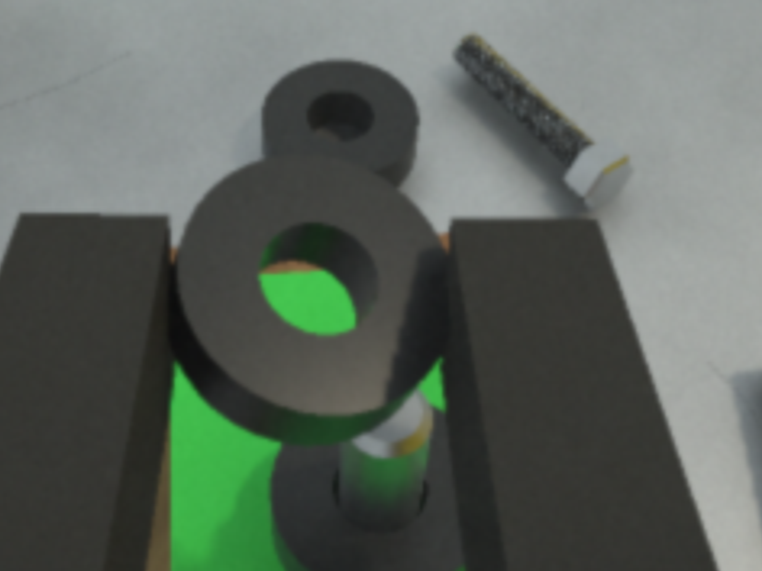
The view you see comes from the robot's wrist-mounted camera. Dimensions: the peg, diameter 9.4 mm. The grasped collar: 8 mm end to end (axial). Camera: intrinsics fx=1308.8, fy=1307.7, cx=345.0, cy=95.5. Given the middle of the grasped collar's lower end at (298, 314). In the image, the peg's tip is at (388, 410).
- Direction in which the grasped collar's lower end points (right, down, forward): [-0.27, 0.55, 0.79]
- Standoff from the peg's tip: 19.2 mm
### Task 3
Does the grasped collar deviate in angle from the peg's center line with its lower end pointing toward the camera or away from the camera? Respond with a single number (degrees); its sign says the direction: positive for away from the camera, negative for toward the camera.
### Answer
7
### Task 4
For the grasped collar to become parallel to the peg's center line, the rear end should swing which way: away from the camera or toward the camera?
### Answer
Away
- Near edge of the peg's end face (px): (387, 441)
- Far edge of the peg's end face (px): (388, 380)
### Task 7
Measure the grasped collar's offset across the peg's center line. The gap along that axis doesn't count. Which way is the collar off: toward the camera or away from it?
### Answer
Toward the camera, 1.7 mm.
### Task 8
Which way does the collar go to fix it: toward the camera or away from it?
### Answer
Away from the camera, 1.7 mm.
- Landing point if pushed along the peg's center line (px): (298, 420)
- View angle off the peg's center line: 30 degrees
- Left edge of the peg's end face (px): (353, 408)
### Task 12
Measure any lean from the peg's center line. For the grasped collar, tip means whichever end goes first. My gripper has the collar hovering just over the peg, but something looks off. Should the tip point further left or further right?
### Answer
Further right.
